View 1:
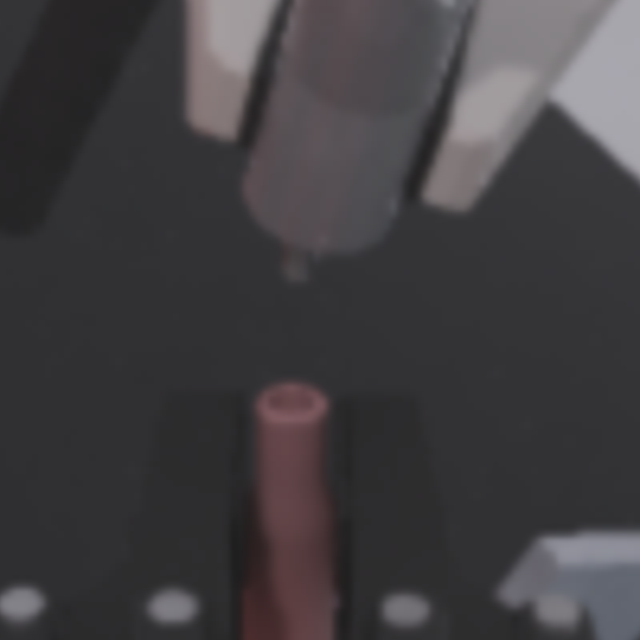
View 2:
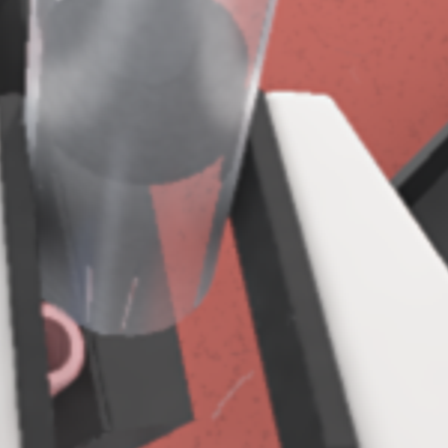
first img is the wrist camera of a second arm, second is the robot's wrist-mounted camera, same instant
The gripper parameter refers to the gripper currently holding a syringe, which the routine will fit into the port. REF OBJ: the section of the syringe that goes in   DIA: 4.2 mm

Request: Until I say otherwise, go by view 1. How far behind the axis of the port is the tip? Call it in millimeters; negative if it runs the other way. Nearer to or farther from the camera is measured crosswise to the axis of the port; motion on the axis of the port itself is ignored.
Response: +2
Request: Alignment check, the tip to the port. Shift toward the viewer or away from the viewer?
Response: Toward
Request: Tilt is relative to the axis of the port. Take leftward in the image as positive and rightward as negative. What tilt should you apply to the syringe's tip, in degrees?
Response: -12°
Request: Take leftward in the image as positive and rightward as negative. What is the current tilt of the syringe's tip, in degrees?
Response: 12°
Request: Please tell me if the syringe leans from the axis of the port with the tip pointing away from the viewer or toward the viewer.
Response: Away
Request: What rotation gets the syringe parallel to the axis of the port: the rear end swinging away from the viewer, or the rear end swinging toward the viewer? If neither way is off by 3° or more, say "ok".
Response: Away
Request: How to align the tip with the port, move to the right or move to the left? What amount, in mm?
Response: 0 mm
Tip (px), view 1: (295, 272)
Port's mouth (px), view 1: (292, 401)
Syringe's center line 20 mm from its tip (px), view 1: (337, 139)
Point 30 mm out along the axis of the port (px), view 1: (295, 167)
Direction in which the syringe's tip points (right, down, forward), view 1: [-0.23, 0.64, 0.73]
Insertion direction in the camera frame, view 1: [-0.02, 0.84, 0.54]
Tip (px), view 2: (107, 316)
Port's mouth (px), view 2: (46, 344)
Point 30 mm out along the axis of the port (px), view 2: (163, 241)
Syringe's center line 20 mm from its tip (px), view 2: (126, 178)
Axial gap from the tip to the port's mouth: 16 mm
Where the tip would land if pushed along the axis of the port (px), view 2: (48, 365)
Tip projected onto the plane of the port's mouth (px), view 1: (293, 392)
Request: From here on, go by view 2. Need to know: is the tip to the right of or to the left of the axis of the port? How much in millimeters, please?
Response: 0 mm
